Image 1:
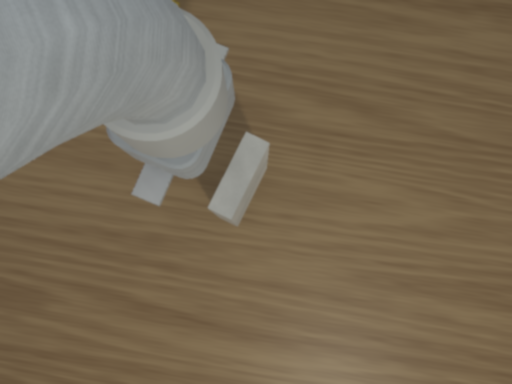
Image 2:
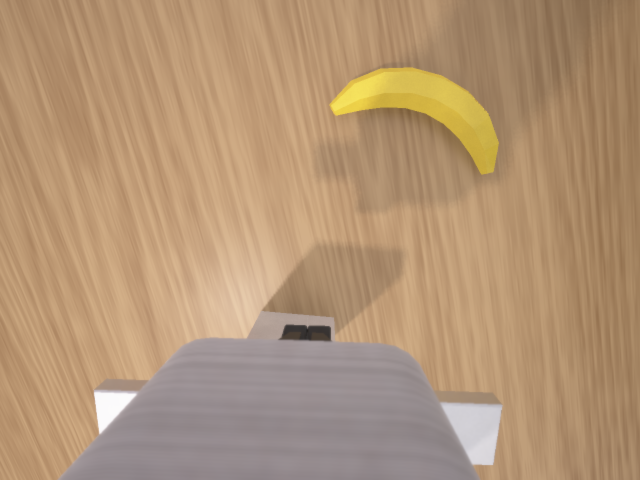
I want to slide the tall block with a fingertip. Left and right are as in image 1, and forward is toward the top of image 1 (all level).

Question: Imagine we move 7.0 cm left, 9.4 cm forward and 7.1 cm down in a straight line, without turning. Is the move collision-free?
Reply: Yes
